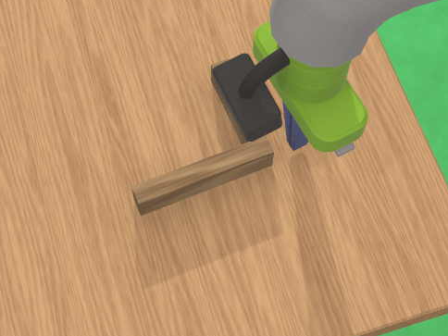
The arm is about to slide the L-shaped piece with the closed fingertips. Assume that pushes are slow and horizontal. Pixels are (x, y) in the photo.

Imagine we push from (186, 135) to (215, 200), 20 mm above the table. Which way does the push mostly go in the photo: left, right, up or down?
down

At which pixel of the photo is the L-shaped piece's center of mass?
(217, 147)

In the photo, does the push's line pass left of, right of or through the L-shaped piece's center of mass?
Left of it

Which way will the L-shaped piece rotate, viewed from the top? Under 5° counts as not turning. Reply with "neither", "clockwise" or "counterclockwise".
counterclockwise
